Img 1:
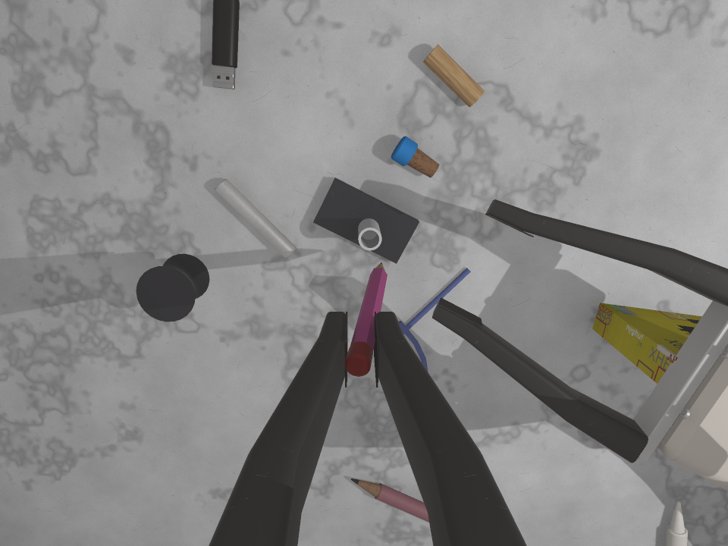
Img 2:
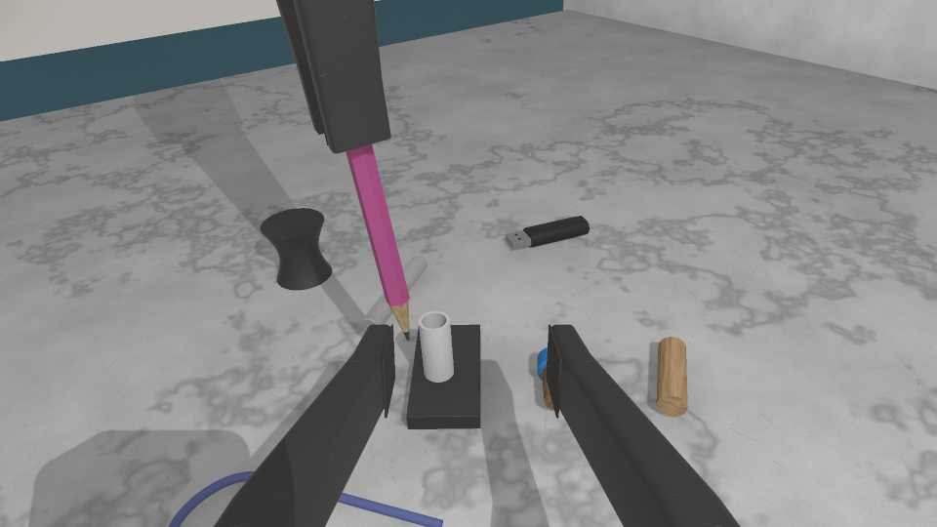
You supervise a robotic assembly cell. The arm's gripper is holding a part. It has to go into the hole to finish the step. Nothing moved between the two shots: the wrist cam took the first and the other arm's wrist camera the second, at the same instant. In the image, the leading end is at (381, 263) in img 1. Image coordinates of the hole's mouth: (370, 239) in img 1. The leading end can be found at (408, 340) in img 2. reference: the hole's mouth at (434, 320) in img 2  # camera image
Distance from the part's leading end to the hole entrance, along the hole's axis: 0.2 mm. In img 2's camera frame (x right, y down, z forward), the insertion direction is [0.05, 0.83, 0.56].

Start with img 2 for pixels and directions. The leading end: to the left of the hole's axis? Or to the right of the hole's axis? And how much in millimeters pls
left, 11.5 mm

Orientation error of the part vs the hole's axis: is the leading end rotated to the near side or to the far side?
near side

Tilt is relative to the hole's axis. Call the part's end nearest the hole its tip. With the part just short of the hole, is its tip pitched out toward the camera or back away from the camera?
Out toward the camera

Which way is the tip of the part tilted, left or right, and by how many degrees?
Right, 6 degrees

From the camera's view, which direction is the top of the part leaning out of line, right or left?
Left

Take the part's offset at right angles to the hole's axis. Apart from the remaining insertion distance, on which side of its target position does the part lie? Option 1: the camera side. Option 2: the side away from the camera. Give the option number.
1
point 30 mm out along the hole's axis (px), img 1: (371, 251)
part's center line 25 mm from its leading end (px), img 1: (377, 278)
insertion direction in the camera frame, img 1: [0.00, -0.27, 0.96]
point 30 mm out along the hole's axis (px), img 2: (428, 261)
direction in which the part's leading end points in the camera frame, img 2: [0.17, 0.86, 0.48]
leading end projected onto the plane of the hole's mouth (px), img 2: (408, 340)
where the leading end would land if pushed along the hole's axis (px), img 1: (381, 263)

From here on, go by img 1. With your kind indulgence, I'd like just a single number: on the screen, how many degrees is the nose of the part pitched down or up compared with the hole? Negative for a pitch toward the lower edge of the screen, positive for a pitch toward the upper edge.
+4°

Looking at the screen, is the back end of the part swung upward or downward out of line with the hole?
downward
